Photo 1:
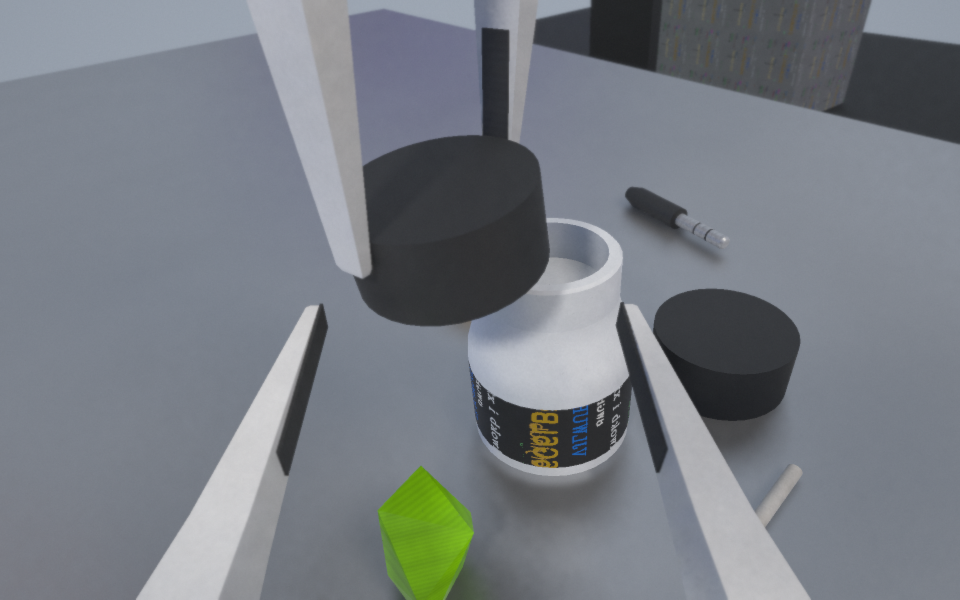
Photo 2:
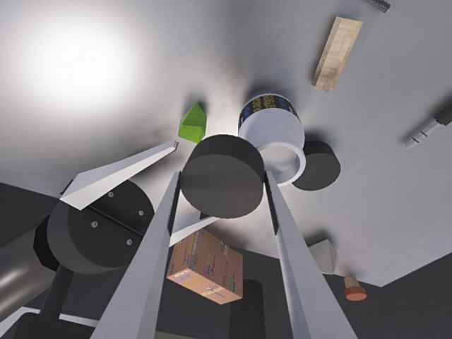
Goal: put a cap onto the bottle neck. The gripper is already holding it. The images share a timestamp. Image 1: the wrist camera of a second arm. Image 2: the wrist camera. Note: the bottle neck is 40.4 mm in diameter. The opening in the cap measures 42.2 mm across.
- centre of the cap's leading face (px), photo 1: [453, 261]
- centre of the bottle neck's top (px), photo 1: [548, 251]
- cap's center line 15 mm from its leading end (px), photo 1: [439, 207]
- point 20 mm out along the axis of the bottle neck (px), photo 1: [547, 185]
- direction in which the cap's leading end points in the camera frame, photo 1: [0.17, 0.76, 0.63]
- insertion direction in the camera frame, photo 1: [0.08, 0.81, 0.58]
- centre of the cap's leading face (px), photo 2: [226, 167]
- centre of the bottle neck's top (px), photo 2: [275, 166]
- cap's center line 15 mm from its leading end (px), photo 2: [222, 182]
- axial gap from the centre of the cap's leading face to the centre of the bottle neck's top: 12.3 mm
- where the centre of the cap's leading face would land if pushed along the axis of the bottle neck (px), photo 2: [227, 155]
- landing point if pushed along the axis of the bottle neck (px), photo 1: [458, 303]
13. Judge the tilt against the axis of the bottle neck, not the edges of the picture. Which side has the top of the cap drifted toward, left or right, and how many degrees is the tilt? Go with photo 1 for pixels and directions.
Left, 5°
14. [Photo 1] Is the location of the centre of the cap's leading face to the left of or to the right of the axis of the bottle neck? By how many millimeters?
24.7 mm left
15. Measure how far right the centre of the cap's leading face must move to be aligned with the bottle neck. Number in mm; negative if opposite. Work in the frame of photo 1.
+24.7
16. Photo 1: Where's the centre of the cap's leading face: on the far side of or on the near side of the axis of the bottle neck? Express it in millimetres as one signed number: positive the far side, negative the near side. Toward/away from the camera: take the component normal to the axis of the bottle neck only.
-21.9
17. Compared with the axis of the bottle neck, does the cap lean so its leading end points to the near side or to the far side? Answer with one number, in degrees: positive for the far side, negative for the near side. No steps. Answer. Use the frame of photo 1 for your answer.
+4
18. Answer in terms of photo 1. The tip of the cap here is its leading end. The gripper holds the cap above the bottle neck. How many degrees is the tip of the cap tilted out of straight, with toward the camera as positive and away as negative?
-4°
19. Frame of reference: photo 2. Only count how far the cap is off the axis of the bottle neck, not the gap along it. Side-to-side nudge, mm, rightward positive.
31.0 mm
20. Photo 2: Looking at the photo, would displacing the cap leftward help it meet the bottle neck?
No
